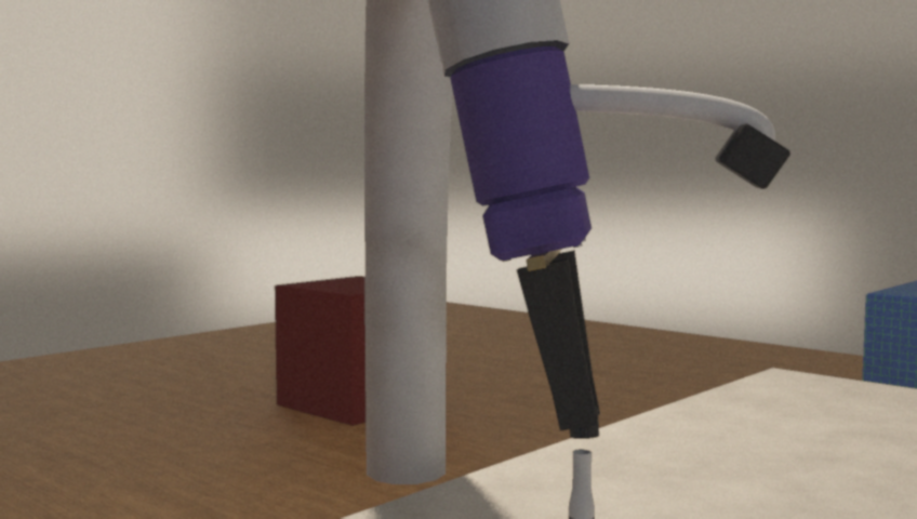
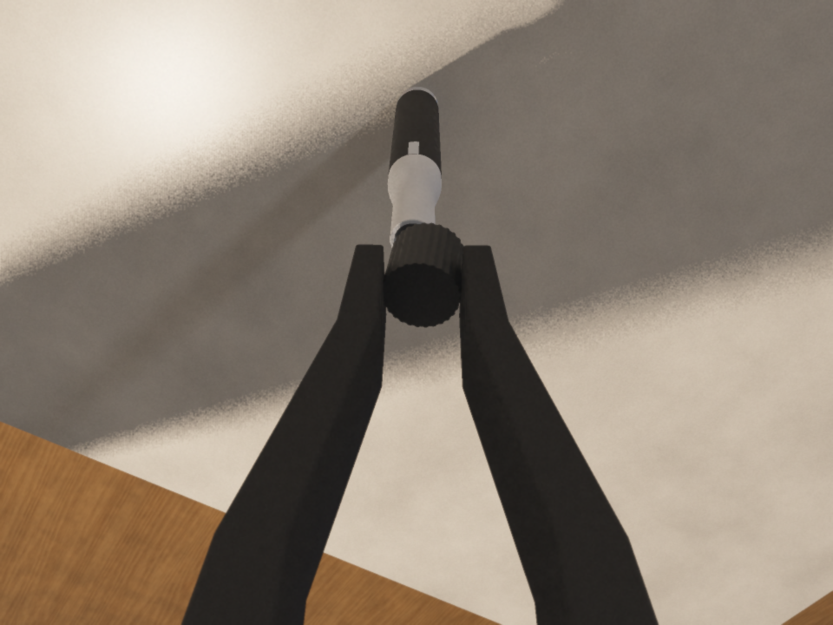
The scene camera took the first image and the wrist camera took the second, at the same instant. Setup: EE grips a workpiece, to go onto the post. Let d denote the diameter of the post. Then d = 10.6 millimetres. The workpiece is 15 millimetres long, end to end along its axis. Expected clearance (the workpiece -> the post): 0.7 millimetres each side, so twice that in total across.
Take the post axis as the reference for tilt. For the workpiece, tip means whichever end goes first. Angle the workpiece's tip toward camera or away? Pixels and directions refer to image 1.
away
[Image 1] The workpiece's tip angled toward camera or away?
toward
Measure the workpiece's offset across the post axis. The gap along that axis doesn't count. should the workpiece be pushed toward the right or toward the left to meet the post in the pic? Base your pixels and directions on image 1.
toward the left
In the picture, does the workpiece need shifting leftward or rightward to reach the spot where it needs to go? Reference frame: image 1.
It needs shifting leftward.
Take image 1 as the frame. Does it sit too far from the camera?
No.
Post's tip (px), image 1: (582, 451)
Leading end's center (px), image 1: (584, 436)
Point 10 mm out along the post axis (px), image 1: (582, 433)
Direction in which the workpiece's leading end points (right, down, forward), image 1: [0.06, 1.00, -0.02]
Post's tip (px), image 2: (412, 240)
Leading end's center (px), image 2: (428, 254)
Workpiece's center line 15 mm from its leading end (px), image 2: (420, 294)
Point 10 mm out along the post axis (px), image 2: (411, 261)
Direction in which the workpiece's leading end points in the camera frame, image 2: [0.12, -0.61, 0.79]
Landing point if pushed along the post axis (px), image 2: (428, 234)
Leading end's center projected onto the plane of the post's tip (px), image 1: (584, 453)
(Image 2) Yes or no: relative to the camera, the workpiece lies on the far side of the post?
No
